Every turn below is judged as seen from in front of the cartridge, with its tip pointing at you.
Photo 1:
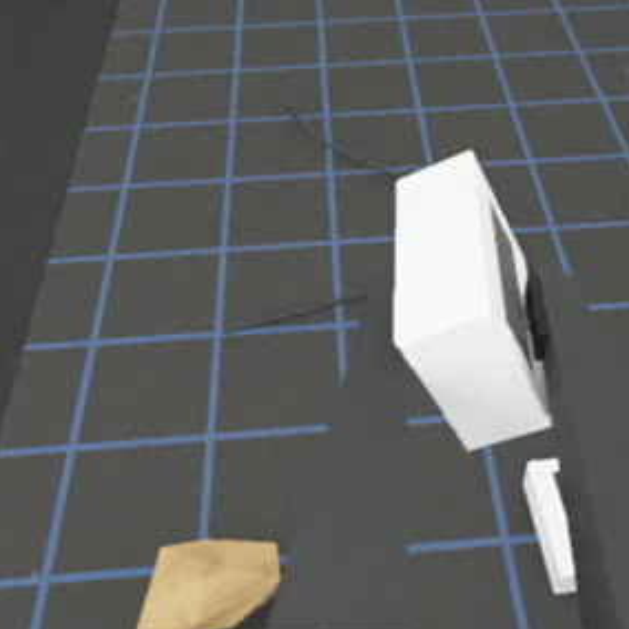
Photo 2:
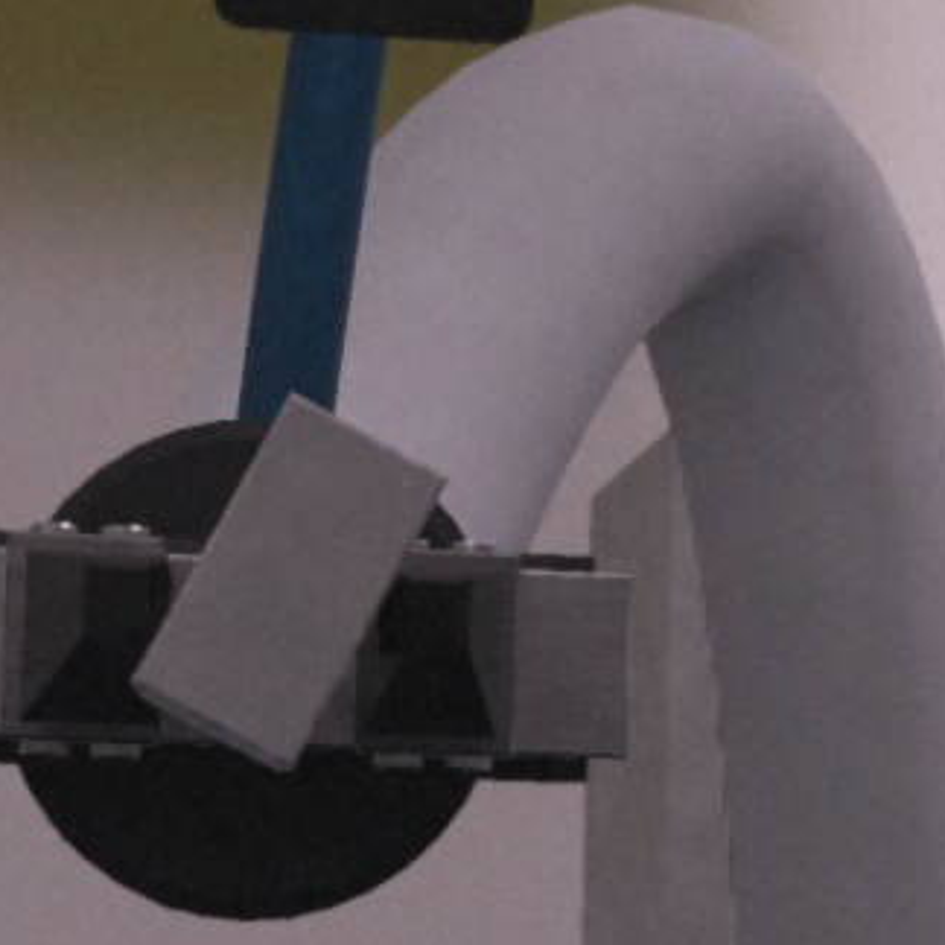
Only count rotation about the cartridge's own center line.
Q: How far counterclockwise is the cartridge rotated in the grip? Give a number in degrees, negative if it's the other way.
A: -26.2
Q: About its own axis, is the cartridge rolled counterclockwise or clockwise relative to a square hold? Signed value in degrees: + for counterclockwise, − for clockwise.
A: -26.2
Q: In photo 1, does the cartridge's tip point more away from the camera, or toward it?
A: away
